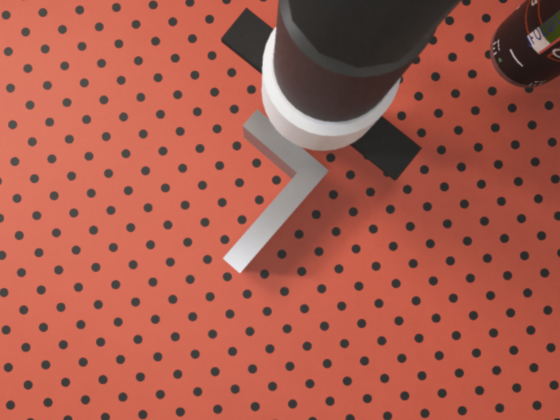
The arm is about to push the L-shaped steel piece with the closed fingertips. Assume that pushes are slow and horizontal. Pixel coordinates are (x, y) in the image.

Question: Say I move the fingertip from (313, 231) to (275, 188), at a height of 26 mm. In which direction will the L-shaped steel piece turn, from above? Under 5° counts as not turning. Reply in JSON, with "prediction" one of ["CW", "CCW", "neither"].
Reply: {"prediction": "neither"}
